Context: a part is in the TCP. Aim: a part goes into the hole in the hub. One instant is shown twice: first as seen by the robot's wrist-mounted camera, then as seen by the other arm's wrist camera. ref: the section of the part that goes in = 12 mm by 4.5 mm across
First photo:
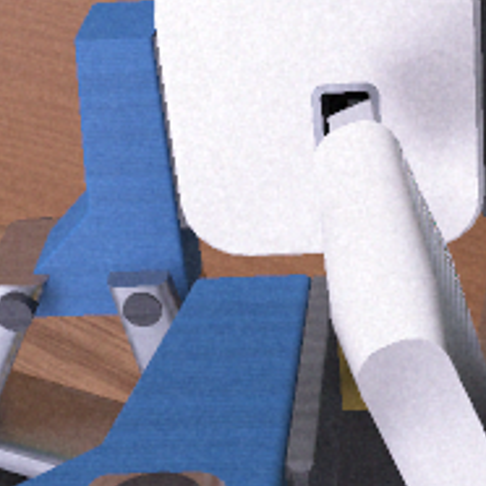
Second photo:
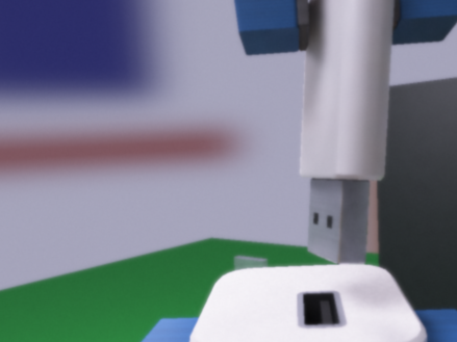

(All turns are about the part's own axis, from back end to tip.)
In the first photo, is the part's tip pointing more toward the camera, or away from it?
away

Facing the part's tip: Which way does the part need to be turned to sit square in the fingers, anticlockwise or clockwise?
anticlockwise

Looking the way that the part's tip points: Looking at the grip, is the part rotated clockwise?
no

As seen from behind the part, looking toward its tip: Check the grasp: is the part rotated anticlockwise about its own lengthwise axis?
yes
